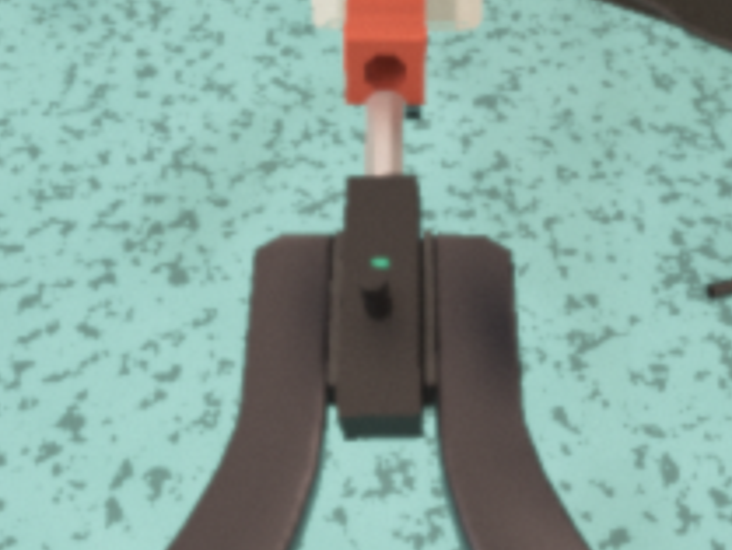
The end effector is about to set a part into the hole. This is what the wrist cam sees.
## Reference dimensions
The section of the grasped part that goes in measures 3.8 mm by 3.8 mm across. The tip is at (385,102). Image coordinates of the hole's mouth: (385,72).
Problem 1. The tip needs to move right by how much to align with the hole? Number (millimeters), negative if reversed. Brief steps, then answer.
Tip at (385,102), hole at (385,72)
Gap along the axis ≈ 0.7 mm
Pushed straight in, it lands at (385,98)
Its miss has a component of 0.9 px right
Scale that way ≈ 9.71 px/mm
Offset = 0.9 / 9.71 = 0.1 mm
Answer: -0.1
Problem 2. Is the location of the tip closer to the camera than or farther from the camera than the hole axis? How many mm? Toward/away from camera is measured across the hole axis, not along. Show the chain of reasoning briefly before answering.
Tip at (385,102), hole at (385,72)
Gap along the axis ≈ 0.7 mm
Pushed straight in, it lands at (385,98)
Its miss has a component of 25.6 px farther from the camera
Scale that way ≈ 8.24 px/mm
Offset = 25.6 / 8.24 = 3.1 mm
Answer: farther, 3.1 mm
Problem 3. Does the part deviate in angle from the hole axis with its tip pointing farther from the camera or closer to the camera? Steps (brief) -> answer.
If it were straight, the part would be seen about 33° from end-on
It's seen about 51° from end-on
Its back end leans 51 - 33 = 18° farther from the camera, so its tip points closer to the camera
Answer: closer
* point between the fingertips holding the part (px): (383,243)
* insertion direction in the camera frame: [0.01, -0.56, 0.83]
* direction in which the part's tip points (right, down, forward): [0.01, -0.79, 0.61]
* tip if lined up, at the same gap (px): (384,76)
